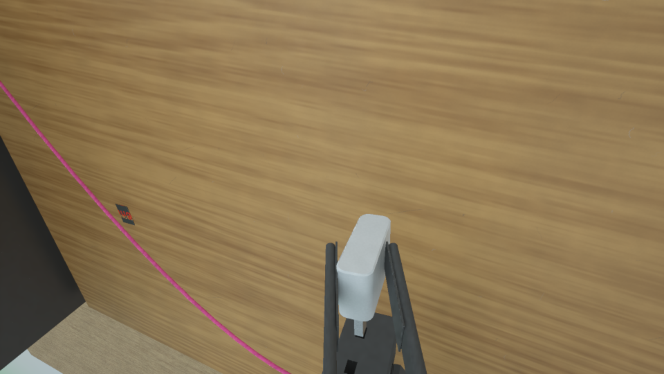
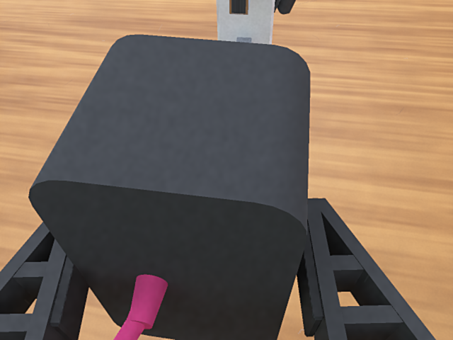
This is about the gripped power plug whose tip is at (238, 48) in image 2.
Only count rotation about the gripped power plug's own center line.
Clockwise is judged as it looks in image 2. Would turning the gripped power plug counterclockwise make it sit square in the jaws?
no

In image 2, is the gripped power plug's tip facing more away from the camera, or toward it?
toward

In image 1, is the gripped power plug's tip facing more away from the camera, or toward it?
away
